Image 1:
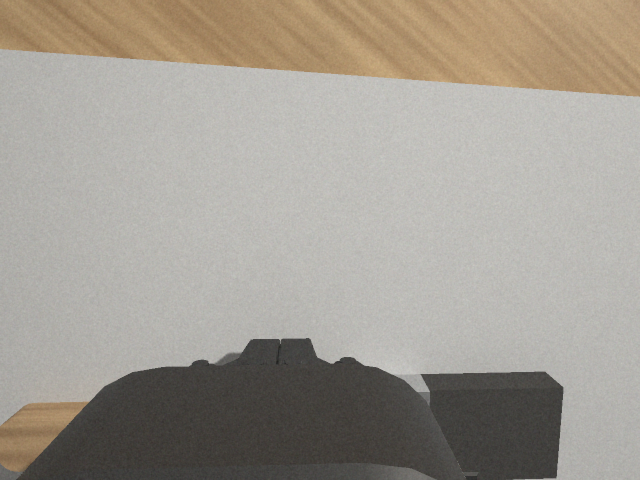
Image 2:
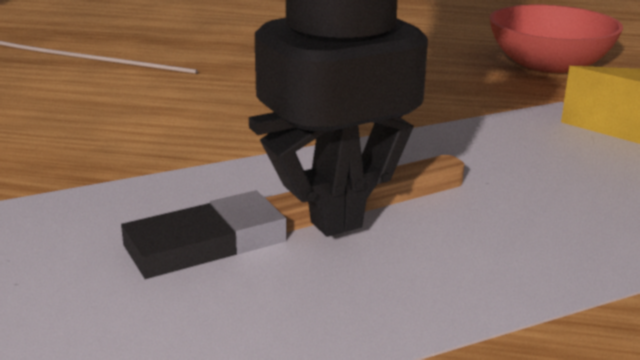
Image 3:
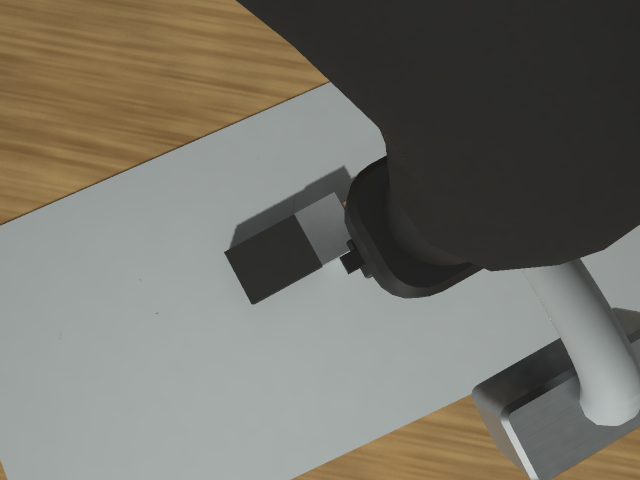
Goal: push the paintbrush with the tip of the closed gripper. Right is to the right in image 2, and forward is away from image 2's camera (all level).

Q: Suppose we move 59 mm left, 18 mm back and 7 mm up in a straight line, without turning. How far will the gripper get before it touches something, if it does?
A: About 12 mm
